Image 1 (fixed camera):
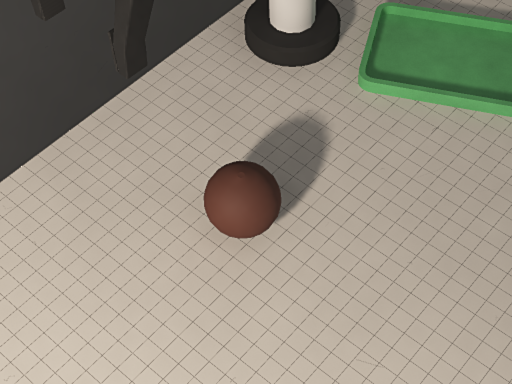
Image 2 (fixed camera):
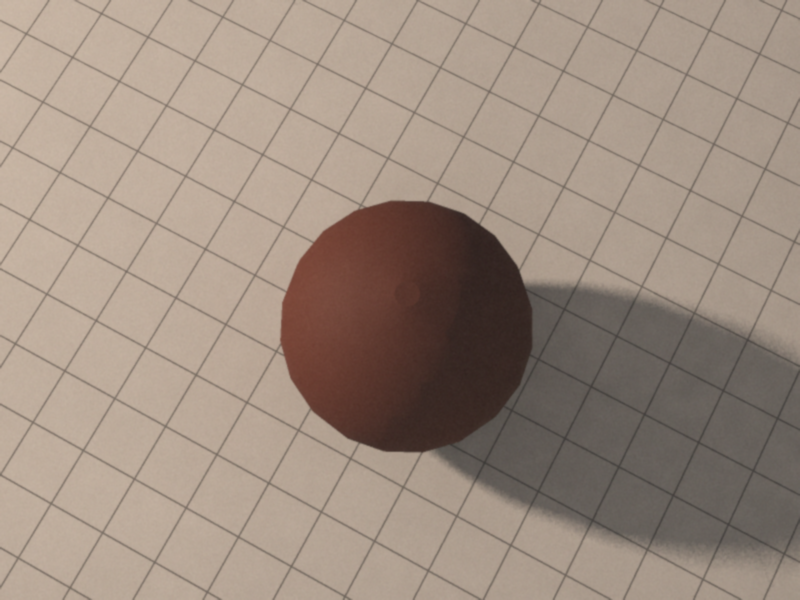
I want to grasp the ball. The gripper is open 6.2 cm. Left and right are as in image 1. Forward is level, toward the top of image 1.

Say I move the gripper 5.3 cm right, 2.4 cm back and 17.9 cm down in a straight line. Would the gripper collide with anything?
No
